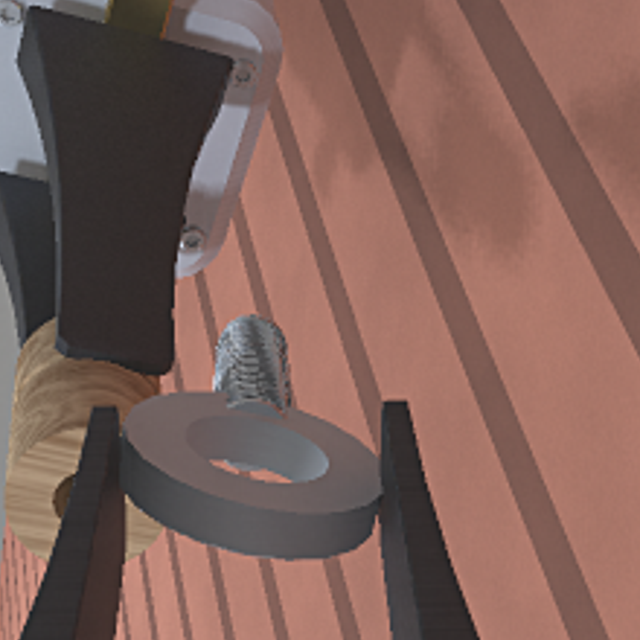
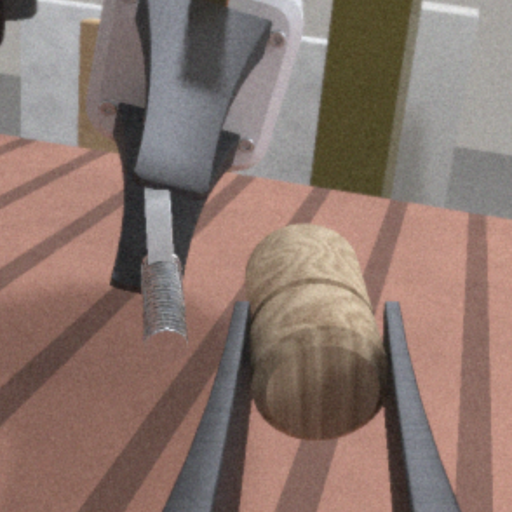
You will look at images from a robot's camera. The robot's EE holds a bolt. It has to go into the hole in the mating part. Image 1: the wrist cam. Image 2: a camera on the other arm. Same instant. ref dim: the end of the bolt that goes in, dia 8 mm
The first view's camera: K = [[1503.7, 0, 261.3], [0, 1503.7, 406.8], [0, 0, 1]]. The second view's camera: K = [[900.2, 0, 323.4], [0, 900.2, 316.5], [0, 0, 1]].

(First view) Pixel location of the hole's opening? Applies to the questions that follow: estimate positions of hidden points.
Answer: (88, 501)
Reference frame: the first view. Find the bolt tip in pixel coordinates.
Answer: (252, 346)
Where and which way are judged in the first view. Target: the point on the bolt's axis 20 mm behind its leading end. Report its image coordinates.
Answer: (251, 415)
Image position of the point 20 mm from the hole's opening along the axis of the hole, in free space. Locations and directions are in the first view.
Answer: (88, 600)
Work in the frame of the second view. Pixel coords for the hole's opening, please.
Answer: (302, 276)
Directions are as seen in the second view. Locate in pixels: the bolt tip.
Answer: (166, 347)
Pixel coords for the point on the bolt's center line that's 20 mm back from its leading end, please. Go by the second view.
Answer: (162, 281)
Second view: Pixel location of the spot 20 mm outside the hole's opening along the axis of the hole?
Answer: (293, 225)
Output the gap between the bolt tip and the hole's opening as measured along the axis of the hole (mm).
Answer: 1 mm
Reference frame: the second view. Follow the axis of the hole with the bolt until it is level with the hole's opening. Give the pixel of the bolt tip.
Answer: (165, 349)
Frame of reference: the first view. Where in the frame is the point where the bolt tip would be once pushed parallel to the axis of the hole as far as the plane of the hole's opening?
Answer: (251, 344)
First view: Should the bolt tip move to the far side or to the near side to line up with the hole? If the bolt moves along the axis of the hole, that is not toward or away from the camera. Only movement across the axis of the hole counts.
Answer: far side
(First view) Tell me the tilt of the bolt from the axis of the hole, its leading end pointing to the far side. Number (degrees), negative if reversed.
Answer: +6
